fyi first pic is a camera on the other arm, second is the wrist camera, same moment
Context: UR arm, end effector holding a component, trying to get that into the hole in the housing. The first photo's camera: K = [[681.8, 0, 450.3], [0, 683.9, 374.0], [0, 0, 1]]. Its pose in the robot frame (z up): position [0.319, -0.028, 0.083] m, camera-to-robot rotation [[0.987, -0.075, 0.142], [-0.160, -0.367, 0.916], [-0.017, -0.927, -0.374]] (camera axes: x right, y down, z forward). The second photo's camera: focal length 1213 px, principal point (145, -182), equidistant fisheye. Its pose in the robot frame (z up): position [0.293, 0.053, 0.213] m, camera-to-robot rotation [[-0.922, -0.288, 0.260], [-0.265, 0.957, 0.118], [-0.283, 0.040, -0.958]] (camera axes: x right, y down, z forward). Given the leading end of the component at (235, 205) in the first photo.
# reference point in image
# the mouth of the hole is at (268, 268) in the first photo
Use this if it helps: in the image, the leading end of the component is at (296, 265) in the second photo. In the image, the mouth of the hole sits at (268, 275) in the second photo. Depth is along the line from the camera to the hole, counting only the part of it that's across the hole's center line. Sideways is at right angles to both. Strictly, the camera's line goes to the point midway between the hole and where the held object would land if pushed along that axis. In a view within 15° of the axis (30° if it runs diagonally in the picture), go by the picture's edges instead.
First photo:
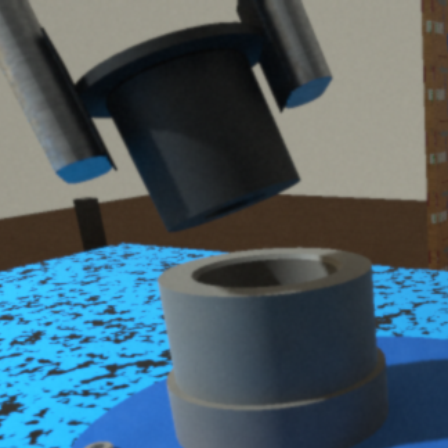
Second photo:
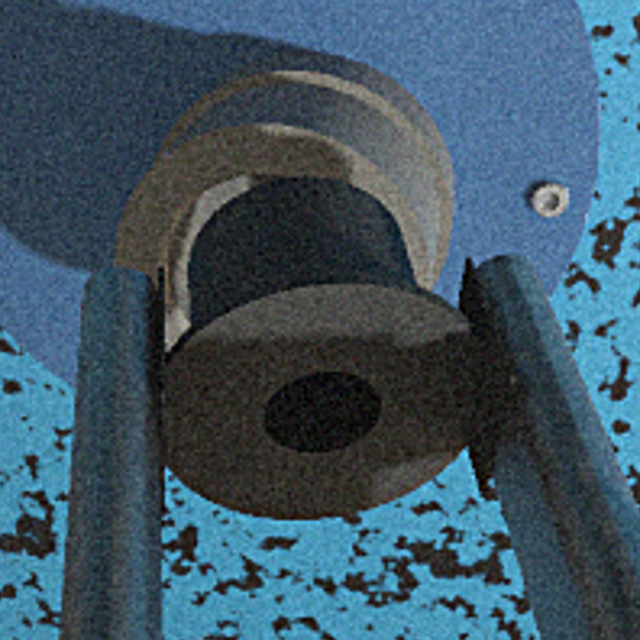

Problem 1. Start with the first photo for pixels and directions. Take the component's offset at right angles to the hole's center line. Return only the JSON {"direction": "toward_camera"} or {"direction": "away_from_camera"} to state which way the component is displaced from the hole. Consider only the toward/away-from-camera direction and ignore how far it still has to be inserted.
{"direction": "toward_camera"}
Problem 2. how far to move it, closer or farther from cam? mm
farther, 9.9 mm
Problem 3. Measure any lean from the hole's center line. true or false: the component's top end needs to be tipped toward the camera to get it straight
true
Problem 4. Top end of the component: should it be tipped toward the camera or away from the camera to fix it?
toward
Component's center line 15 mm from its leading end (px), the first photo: (202, 134)
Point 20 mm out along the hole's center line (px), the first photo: (257, 179)
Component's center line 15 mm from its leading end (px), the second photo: (309, 339)
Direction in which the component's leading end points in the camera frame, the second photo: [0.00, -0.29, 0.96]
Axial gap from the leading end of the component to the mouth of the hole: 15.9 mm
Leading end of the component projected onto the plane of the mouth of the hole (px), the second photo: (315, 223)
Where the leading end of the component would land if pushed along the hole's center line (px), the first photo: (245, 280)
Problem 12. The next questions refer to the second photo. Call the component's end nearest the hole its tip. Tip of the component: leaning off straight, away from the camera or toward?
Toward
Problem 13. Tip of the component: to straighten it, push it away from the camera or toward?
Away
